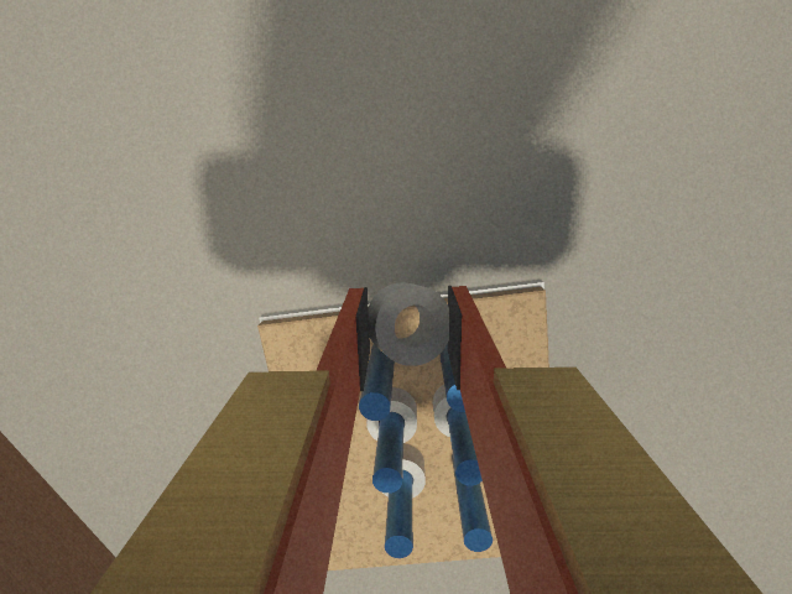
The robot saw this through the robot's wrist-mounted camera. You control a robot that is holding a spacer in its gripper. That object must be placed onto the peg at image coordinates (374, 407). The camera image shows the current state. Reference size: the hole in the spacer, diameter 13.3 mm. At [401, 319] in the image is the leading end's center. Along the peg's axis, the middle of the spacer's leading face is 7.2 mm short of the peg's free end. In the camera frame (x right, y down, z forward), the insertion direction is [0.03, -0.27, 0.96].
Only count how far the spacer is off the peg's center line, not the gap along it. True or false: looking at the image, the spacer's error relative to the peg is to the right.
True
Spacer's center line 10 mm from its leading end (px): [410, 324]
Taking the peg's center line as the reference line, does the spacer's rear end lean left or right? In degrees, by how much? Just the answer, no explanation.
17° right
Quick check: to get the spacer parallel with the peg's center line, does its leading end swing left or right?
Right
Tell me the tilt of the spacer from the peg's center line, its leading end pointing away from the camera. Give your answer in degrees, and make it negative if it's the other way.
12
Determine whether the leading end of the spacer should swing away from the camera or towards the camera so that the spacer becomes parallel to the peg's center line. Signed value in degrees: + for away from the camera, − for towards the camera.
-12
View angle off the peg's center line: 31°
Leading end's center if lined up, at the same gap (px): [372, 417]
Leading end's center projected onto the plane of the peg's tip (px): [401, 312]
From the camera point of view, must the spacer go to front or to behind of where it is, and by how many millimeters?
To behind, 39 mm
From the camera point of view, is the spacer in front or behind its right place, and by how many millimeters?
In front, 39 mm
